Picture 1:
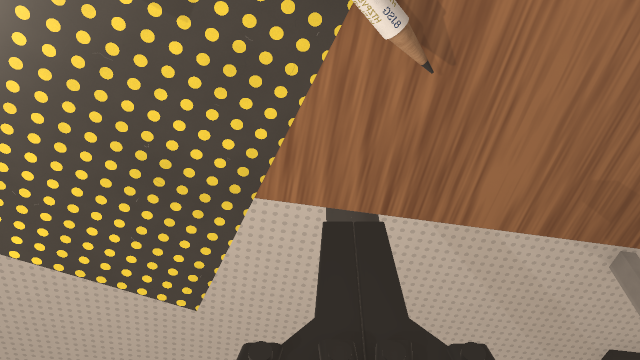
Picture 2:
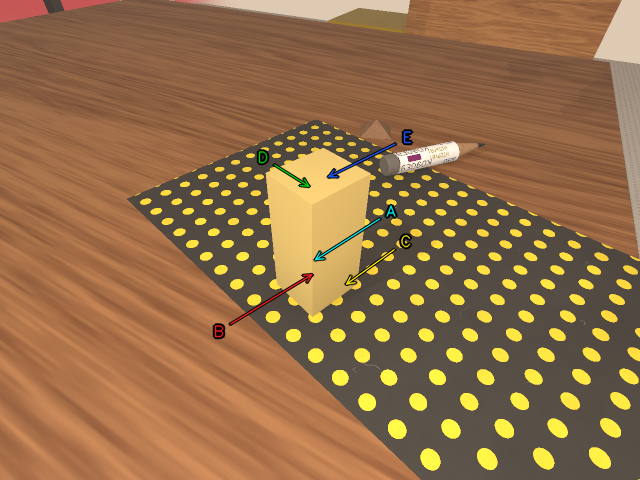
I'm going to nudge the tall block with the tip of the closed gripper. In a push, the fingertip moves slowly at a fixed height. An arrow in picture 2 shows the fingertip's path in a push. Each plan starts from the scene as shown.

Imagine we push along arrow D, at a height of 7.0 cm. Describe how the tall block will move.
It starts to tip over.

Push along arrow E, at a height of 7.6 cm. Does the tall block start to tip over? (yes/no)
yes

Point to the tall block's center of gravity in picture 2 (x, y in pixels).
(317, 236)
